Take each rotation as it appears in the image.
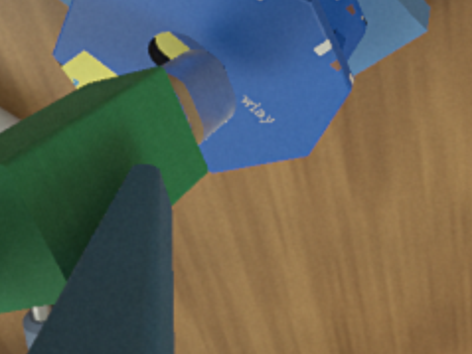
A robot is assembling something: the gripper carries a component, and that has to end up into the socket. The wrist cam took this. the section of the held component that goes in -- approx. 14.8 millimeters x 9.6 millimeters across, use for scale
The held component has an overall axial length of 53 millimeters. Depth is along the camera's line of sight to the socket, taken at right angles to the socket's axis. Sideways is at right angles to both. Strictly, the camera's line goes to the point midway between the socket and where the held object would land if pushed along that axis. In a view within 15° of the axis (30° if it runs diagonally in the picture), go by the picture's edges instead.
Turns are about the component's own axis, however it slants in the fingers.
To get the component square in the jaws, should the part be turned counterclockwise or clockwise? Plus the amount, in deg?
Clockwise, 18°
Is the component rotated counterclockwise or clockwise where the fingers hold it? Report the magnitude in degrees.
Counterclockwise, 18°
